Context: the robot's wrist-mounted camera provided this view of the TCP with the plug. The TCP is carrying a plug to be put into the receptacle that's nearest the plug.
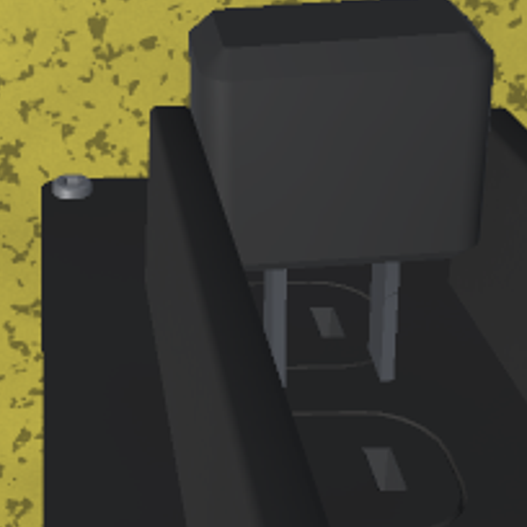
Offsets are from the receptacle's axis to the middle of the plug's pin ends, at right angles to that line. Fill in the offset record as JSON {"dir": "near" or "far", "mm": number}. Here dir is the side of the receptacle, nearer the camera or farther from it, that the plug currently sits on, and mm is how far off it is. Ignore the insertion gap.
{"dir": "far", "mm": 3}
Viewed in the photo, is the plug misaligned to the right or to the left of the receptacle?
Left
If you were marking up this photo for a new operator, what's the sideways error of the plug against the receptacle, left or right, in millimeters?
Left, 1 mm
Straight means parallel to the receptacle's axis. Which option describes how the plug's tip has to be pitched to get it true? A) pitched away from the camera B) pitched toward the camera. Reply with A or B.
B
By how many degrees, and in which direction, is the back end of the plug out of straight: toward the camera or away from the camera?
5.0°, toward the camera
